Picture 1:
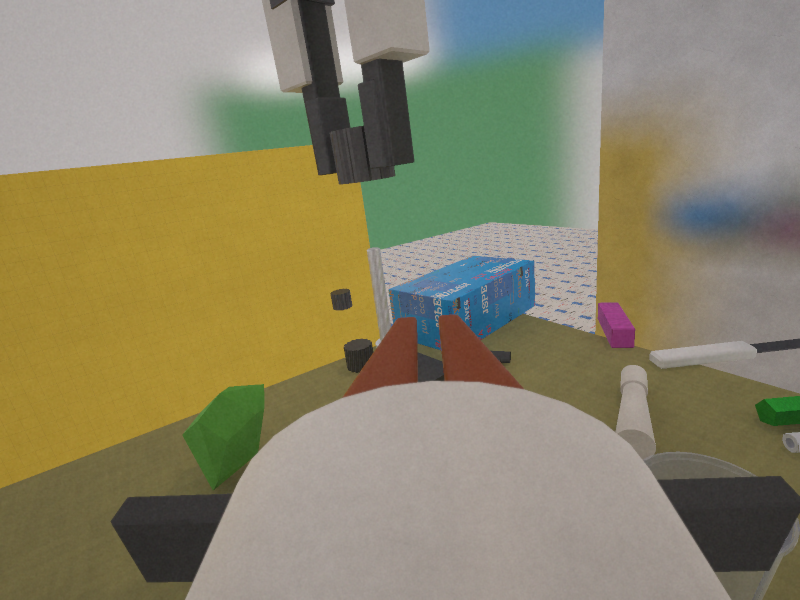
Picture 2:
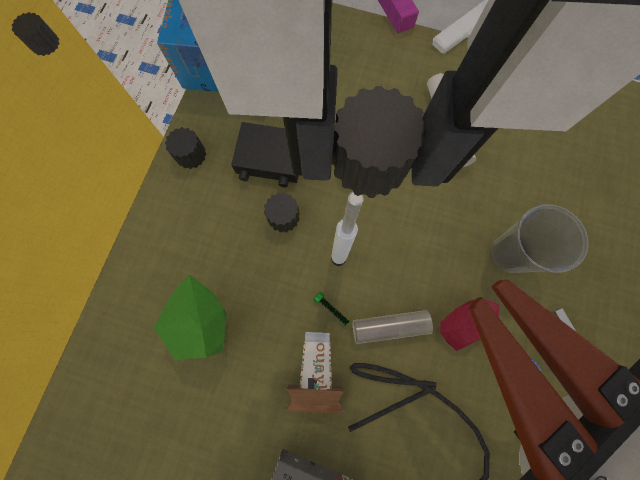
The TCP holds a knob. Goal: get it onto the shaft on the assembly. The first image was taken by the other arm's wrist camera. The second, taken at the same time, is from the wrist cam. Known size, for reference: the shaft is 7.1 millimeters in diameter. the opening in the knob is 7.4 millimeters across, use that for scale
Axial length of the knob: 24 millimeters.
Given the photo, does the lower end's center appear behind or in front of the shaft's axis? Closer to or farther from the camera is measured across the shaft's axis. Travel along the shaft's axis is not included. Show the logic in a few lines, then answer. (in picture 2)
Picture 2: lower end at (370, 161), shaft at (356, 197)
Picture 1: lower end at (367, 180), shaft at (373, 248)
Let g be the gap along the axis, d the offset away from picture 2's camera, and s the offset to the right in picture 2
s ≈ 1.2 mm
In picture 2 it looks 13.8 mm out along the axis: 0.36 g + 0.93 d - 0.01 s = 13.8
In picture 1 it looks 33.3 mm out along the axis: 0.98 g + 0.09 d - 0.16 s = 33.3
Solving: g = 34.0 mm, d = 1.7 mm
Final answer: behind
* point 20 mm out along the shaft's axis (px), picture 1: (367, 209)
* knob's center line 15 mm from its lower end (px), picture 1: (362, 147)
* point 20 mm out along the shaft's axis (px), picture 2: (361, 179)
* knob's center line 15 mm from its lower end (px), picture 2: (376, 141)
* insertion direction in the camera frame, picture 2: [0.00, 0.24, 0.97]
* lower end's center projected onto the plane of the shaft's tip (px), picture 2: (359, 195)
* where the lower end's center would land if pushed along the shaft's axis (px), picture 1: (377, 248)
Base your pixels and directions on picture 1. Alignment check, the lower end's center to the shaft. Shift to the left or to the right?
left
